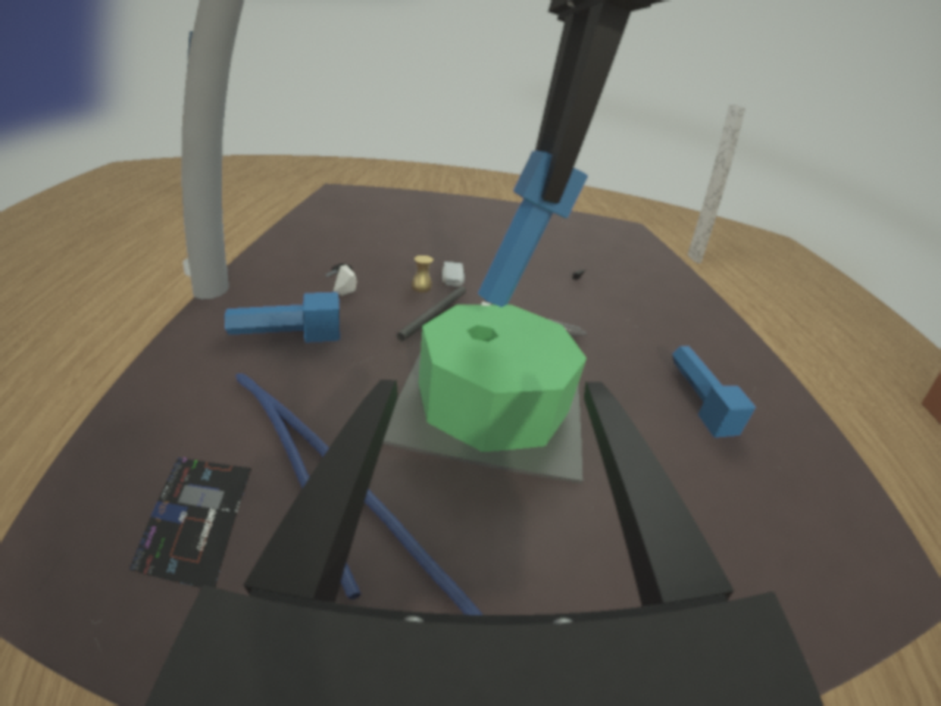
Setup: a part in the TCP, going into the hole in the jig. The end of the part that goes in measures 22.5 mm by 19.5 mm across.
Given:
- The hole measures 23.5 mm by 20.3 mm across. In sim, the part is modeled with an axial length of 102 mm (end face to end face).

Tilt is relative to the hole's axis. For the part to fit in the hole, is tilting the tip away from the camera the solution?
Yes
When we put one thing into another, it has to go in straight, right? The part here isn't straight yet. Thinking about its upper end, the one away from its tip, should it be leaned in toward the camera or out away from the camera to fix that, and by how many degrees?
In toward the camera, 10 degrees.
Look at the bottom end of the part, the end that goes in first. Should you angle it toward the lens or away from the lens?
away
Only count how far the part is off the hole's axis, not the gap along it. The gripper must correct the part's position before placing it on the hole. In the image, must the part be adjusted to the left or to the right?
To the left
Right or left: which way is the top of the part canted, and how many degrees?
Right, 16 degrees
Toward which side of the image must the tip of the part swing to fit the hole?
Right
